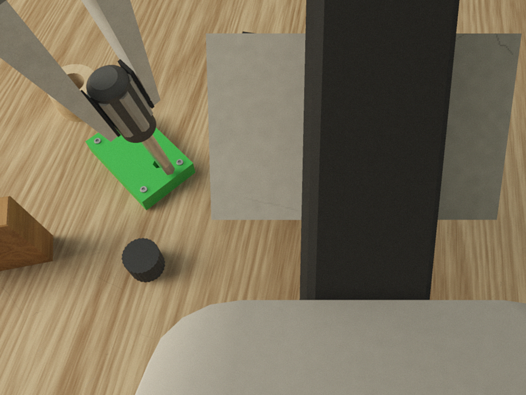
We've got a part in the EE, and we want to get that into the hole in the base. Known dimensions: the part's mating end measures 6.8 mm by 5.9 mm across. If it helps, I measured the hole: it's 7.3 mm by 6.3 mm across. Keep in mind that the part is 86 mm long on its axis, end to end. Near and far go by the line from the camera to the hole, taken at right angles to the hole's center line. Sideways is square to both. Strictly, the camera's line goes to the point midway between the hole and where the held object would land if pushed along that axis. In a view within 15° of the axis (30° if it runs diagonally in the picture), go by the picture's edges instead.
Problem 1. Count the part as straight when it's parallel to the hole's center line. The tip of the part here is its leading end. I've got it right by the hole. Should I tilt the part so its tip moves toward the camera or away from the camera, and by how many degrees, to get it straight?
Tip toward the camera, 3.0°
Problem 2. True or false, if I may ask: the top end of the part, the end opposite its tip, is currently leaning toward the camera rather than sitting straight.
True
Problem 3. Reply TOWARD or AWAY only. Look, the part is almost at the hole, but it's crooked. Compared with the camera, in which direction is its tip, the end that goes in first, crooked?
AWAY
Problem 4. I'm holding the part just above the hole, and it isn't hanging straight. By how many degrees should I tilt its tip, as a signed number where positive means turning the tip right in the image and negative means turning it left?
-8.2°
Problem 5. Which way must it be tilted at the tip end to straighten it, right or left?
left
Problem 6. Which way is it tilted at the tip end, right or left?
right
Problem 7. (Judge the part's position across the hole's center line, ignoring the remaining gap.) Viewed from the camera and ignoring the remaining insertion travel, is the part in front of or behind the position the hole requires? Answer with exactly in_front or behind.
in_front
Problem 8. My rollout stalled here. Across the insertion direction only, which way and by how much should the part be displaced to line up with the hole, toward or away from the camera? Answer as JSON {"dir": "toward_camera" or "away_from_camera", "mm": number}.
{"dir": "away_from_camera", "mm": 9.8}
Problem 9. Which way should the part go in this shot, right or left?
It should go left.
